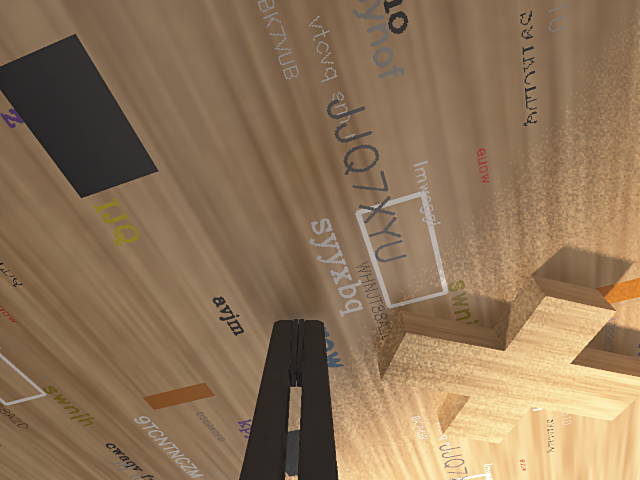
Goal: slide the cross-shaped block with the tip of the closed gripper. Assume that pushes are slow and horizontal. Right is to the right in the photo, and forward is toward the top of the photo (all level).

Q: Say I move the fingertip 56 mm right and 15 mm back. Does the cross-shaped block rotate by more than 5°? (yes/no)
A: no

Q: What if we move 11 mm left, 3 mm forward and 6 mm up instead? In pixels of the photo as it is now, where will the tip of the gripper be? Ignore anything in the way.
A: [265, 333]
